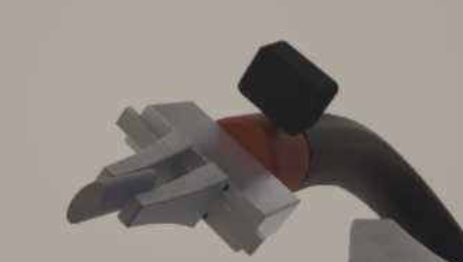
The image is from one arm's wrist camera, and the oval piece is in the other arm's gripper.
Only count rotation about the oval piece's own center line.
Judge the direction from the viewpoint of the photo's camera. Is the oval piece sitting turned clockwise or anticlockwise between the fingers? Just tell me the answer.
Clockwise
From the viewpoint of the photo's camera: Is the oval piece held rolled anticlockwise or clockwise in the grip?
Clockwise
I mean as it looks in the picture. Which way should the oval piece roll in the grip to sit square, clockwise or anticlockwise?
Anticlockwise
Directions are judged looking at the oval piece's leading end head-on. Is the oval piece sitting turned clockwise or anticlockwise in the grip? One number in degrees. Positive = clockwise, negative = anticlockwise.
+9.2
